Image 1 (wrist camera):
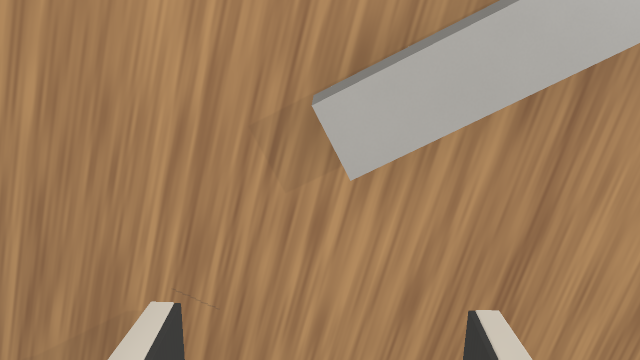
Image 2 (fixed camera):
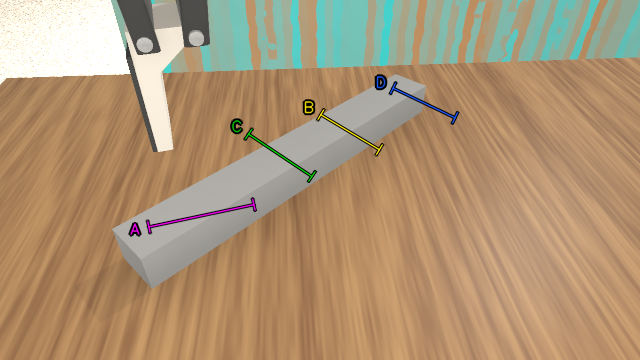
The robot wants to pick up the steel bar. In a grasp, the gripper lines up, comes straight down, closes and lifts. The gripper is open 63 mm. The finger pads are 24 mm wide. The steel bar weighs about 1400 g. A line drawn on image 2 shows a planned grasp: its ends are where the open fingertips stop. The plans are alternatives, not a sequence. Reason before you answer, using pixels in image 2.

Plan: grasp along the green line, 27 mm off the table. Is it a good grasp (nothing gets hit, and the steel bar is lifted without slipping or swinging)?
Open fingertips: (248, 134) and (311, 176)
Way in: clear.
Between the pads: nothing. They close 3 mm short of it.
Answer: No

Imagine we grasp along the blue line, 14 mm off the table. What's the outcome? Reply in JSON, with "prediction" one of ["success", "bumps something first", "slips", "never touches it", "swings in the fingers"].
Open fingertips: (393, 88) and (455, 117)
Way in: a finger hits the steel bar at (398, 75).
Answer: {"prediction": "bumps something first"}
